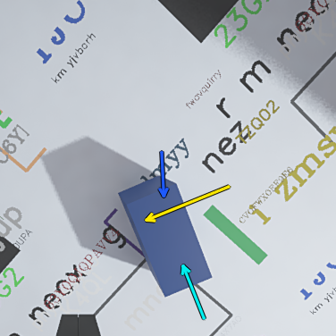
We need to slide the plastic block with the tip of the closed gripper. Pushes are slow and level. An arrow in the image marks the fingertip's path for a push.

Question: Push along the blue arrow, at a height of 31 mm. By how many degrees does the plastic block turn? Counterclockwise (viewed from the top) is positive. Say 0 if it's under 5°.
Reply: 0

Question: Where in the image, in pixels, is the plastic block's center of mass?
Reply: (161, 232)

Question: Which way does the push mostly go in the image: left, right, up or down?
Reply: down

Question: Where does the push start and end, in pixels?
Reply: From (161, 152) to (163, 196)
